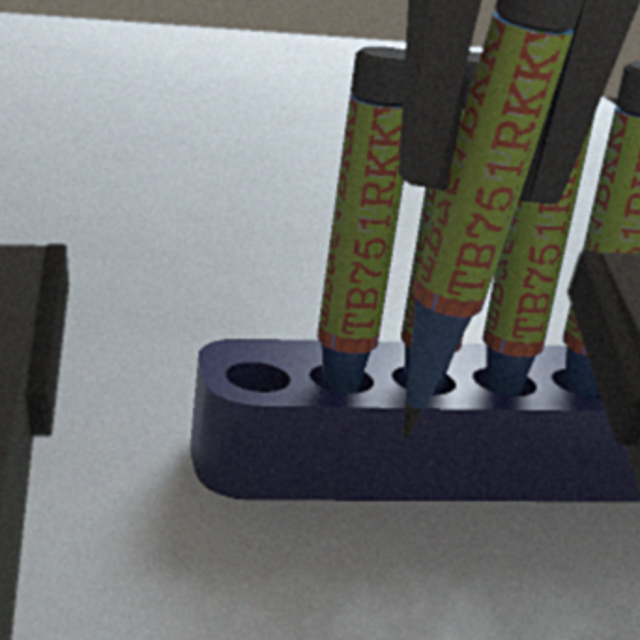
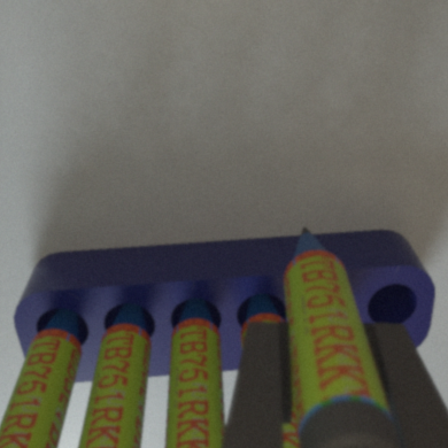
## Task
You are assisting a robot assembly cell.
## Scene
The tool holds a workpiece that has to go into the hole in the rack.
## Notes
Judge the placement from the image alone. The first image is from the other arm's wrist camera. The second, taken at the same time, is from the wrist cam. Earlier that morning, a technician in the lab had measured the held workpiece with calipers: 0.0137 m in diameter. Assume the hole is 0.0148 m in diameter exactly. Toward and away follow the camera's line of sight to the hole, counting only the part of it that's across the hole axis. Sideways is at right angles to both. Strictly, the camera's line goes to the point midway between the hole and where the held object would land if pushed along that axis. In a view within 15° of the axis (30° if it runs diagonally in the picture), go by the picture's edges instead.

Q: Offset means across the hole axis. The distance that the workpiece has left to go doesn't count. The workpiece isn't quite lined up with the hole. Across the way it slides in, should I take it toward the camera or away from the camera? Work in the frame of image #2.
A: away
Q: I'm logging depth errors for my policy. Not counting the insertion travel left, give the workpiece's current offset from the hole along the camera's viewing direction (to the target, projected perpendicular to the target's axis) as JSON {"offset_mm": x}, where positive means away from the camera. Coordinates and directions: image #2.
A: {"offset_mm": -34.7}
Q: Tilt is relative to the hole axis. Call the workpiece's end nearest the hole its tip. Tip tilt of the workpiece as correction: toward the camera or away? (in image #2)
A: As correction, the tip should be tilted 7° toward the camera.
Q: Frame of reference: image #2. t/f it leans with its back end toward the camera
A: true
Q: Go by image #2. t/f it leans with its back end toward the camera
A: true
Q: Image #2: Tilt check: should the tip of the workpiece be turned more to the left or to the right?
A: left
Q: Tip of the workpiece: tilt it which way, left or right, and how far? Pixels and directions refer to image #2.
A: 2° to the left
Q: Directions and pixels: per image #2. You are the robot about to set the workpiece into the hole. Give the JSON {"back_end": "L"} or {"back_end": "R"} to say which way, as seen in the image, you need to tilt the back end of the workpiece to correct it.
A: {"back_end": "R"}
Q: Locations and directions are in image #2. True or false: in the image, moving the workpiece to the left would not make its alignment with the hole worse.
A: False
